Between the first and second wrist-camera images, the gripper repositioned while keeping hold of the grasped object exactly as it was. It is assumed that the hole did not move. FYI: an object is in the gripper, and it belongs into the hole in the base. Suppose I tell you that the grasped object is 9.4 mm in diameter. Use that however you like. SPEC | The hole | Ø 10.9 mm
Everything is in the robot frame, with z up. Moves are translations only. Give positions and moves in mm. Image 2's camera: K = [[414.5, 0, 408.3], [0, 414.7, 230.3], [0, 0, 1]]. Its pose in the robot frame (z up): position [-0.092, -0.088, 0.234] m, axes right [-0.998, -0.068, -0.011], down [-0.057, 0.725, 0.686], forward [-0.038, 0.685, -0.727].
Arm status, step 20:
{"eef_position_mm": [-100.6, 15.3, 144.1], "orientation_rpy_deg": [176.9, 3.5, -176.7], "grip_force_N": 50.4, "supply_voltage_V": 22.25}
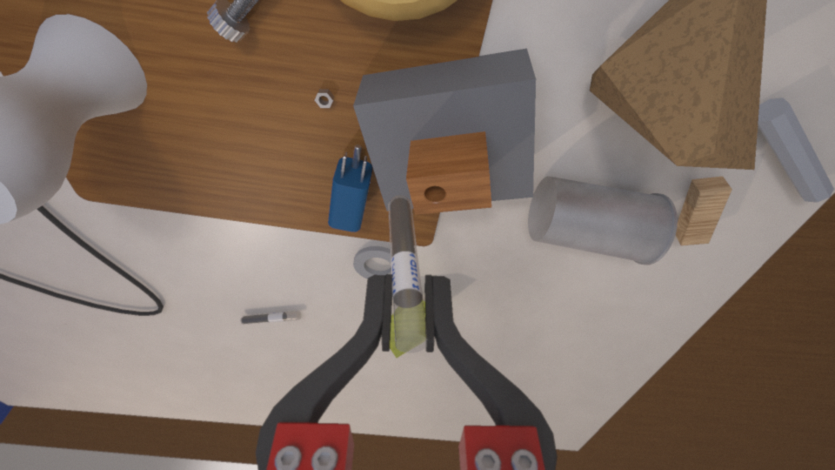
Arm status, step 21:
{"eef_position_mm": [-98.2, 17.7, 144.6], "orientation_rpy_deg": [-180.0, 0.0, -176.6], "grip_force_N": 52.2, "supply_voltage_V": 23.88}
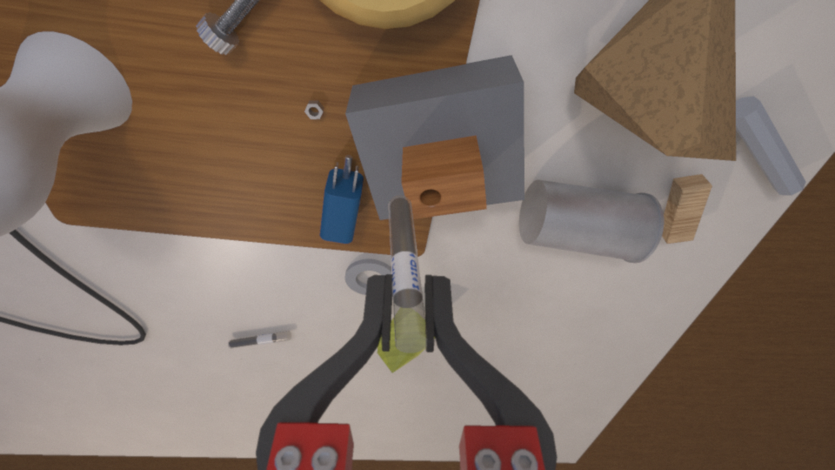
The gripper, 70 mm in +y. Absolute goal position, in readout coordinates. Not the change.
[-98.2, 87.7, 144.6]
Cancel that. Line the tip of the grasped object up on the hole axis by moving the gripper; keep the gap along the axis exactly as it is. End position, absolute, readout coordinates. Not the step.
[-114.4, 43.4, 144.6]
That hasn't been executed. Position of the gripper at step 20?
[-100.6, 15.3, 144.1]
